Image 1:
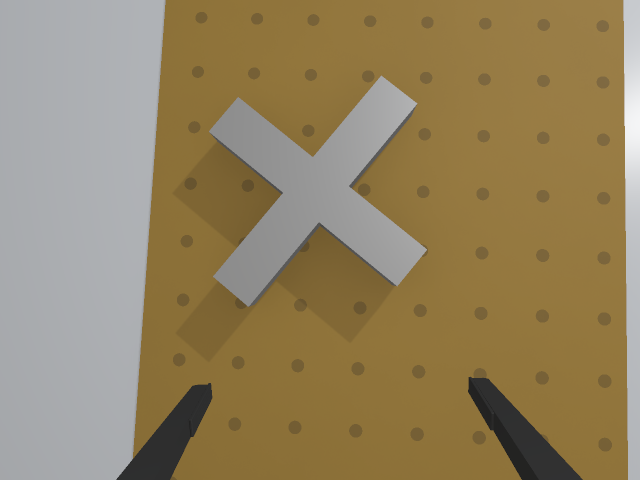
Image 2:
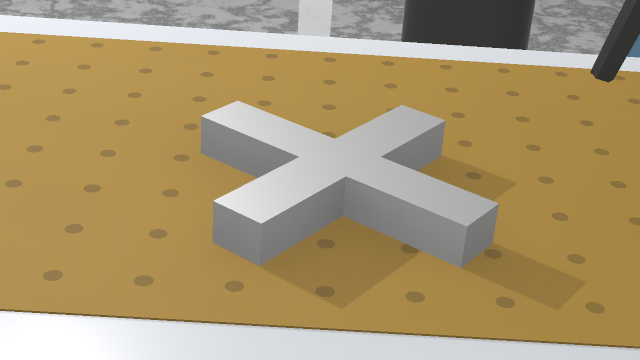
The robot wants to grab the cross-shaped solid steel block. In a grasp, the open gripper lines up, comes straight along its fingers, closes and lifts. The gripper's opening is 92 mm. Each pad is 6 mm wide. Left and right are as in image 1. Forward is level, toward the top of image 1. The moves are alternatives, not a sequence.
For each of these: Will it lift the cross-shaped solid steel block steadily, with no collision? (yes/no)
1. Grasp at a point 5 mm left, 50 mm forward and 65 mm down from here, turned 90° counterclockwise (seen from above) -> no
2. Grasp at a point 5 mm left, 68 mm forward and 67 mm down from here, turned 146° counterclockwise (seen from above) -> no
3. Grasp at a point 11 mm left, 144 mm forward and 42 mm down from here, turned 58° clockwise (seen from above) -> no
